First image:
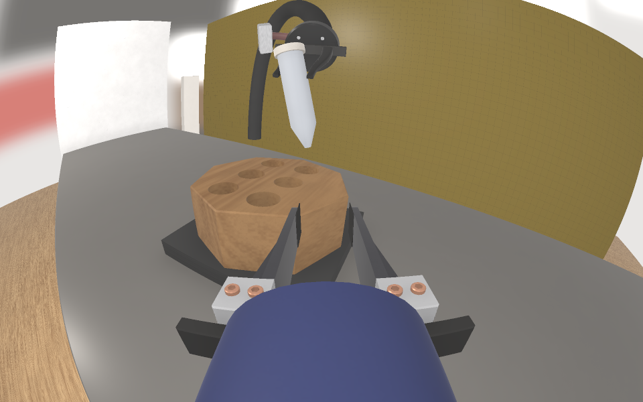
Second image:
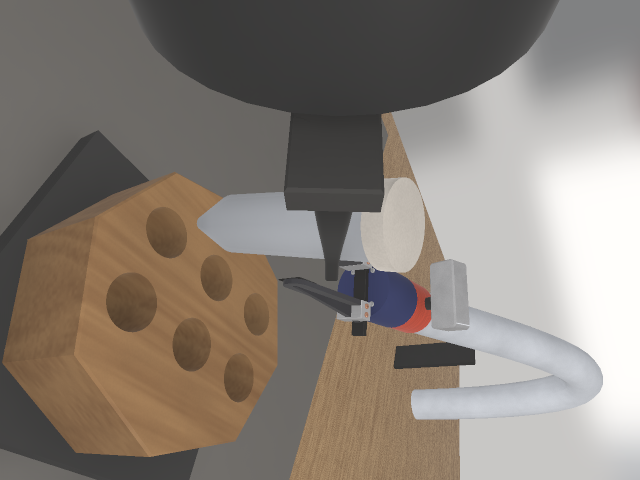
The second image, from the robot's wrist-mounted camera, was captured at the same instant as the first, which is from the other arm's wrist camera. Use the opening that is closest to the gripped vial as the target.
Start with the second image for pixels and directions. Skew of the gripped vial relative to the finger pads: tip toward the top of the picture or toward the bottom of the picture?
up
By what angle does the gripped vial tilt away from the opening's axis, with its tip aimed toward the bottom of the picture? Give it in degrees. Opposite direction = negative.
-10.0
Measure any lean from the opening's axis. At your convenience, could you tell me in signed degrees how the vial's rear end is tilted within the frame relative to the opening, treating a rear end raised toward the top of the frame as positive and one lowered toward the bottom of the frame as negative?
-10.0°
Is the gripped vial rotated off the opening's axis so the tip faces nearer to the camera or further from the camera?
further
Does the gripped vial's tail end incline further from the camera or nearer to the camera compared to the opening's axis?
nearer
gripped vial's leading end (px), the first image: (307, 147)
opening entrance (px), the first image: (306, 169)
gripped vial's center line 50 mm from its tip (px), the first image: (299, 104)
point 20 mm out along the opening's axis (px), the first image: (308, 153)
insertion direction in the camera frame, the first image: [-0.09, 0.90, 0.43]
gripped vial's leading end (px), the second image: (202, 223)
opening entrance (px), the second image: (167, 232)
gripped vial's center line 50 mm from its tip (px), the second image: (270, 223)
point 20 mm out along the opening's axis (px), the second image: (194, 225)
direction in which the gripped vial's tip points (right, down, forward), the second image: [-0.79, -0.03, 0.61]
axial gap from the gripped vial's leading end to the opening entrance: 26.7 mm
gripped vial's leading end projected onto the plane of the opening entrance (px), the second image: (166, 233)
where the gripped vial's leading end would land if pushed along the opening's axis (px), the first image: (306, 169)
